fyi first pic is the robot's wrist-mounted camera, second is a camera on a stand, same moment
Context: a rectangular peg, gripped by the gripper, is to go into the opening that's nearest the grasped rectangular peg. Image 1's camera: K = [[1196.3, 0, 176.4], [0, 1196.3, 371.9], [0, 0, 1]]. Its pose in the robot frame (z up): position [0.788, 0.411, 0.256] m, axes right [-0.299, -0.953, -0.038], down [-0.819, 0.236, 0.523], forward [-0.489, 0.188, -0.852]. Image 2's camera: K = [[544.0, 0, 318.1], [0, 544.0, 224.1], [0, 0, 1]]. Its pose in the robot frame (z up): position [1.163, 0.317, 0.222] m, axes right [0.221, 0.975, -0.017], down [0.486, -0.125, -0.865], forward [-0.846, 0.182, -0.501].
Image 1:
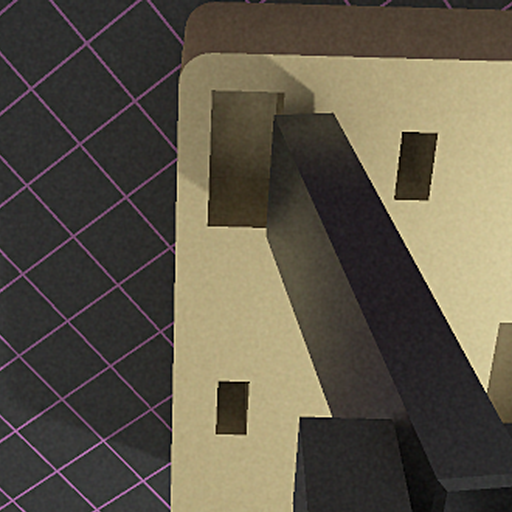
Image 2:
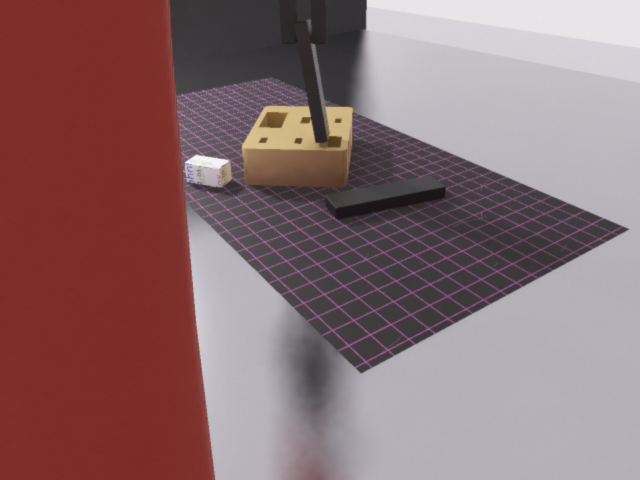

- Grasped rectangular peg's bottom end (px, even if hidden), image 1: [297, 173]
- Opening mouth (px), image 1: [244, 161]
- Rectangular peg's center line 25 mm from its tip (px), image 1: [326, 238]
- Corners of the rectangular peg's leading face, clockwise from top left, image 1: [278, 117], [326, 115], [315, 225], [270, 227]
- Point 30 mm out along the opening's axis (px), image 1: [246, 226]
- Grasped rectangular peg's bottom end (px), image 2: [323, 138]
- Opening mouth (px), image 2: [333, 141]
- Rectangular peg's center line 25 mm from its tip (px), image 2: [318, 112]
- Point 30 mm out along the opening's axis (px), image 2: [333, 110]
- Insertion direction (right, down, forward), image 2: [0.02, 0.87, 0.50]
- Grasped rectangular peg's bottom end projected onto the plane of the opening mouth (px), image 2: [323, 140]
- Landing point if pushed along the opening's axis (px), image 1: [297, 169]

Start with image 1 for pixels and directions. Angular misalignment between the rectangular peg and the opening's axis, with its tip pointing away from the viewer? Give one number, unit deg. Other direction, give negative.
-6

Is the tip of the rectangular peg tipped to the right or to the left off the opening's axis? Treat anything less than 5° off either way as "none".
Left

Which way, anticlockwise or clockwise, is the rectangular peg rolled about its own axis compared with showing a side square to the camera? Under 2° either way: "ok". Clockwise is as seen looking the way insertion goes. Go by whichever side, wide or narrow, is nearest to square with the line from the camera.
Clockwise

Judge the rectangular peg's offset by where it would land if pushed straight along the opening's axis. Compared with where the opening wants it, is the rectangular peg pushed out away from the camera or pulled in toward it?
Pushed out

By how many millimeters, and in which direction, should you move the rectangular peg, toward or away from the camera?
2.7 mm toward the camera

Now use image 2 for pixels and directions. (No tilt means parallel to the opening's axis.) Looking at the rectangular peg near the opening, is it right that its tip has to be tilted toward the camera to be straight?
No
